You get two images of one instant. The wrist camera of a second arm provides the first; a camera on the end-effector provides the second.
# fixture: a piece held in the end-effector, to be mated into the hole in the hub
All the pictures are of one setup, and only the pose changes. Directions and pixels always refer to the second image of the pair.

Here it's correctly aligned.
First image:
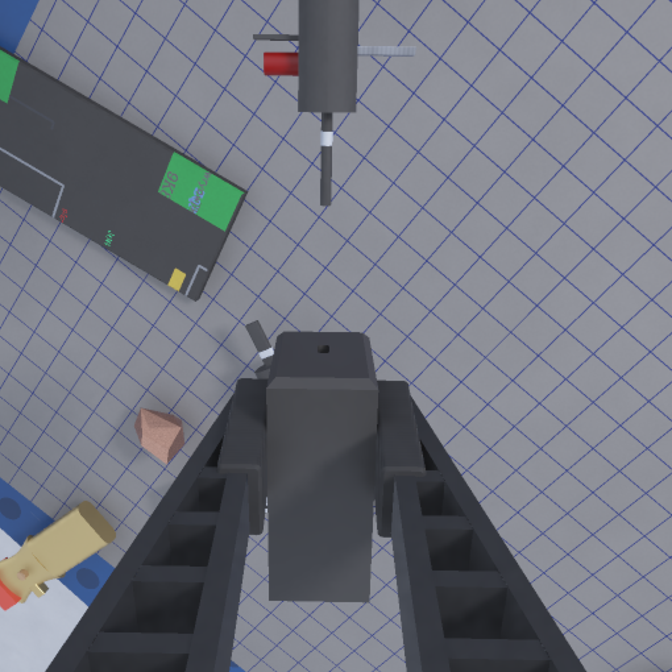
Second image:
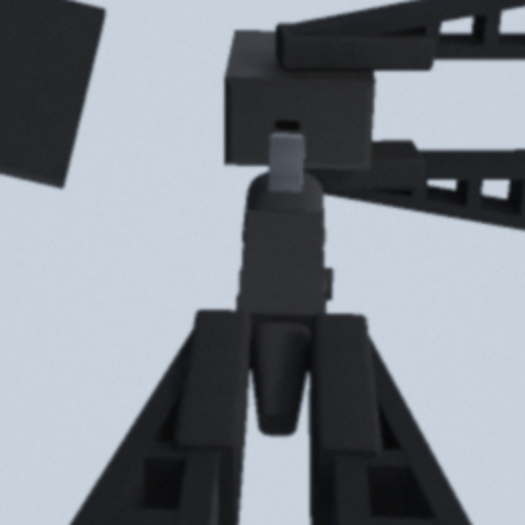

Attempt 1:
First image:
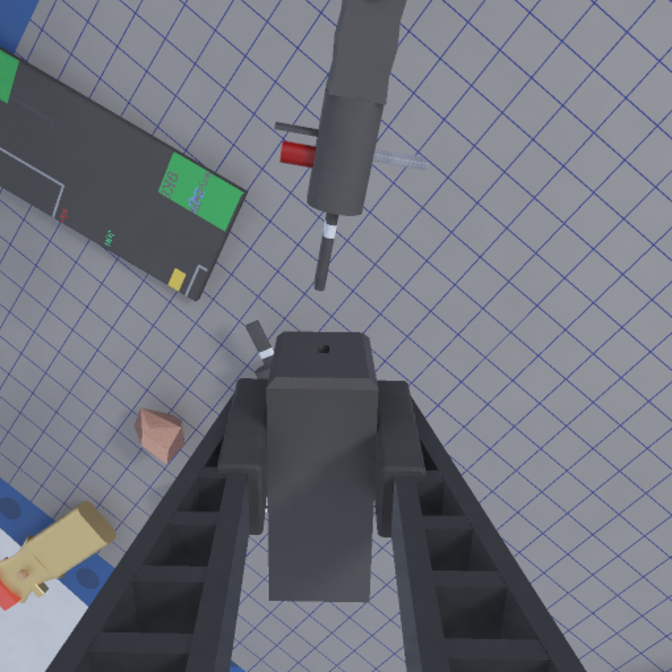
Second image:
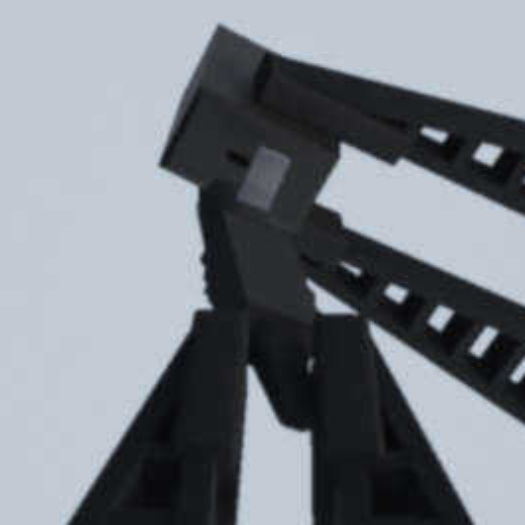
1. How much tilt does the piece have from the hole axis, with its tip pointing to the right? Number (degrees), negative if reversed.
-9
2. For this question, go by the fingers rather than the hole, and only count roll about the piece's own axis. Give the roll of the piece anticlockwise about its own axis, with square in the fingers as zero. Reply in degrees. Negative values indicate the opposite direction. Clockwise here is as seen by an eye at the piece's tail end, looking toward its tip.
-23
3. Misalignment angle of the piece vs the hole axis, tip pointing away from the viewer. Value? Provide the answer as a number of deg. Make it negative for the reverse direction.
7
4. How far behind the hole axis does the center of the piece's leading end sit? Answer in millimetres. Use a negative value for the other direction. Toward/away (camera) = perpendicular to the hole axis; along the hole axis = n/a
1
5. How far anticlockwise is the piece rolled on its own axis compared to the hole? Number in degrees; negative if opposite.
3
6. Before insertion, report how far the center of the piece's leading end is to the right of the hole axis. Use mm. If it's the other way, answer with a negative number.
-1
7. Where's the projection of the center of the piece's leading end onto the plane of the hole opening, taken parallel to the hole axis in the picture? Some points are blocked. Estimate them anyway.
(231, 161)
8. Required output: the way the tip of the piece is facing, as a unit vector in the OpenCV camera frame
[-0.12, -0.41, 0.91]

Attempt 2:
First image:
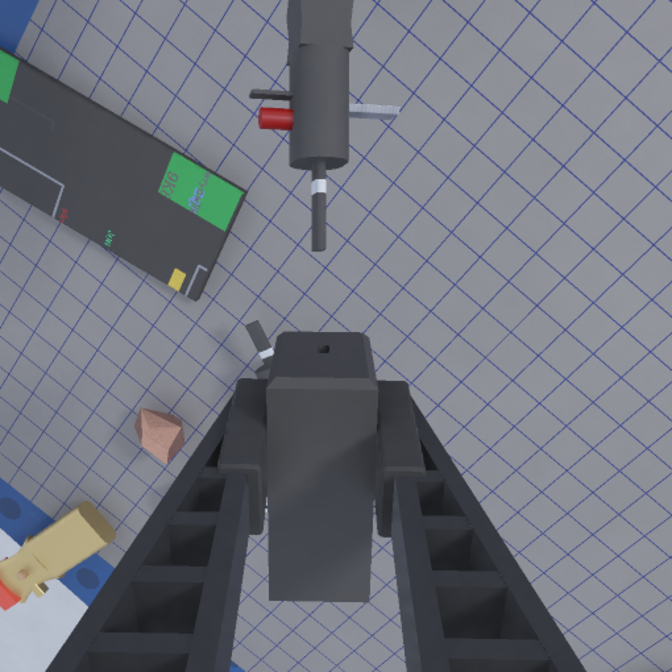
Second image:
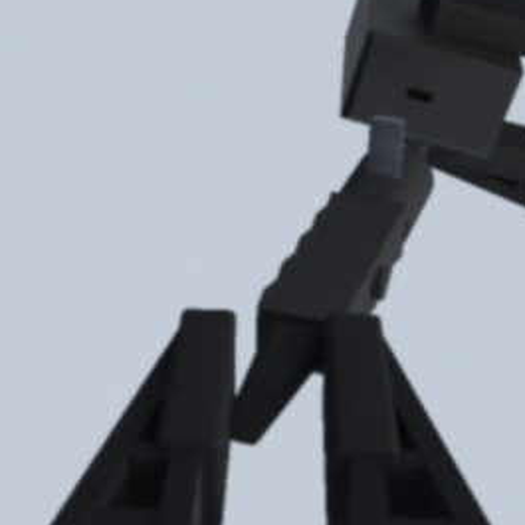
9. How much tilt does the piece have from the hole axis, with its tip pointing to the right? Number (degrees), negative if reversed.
14
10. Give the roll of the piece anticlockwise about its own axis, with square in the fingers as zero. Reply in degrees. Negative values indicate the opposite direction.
0
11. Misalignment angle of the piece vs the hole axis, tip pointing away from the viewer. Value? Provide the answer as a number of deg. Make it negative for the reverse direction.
5
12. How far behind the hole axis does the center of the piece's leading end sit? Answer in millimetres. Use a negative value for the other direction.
1
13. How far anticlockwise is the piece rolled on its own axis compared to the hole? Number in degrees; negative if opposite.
14
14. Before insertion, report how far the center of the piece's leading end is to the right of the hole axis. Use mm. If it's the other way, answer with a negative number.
-1
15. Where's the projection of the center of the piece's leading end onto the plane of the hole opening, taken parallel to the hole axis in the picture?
(413, 100)
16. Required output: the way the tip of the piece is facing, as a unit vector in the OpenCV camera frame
[0.33, -0.50, 0.80]
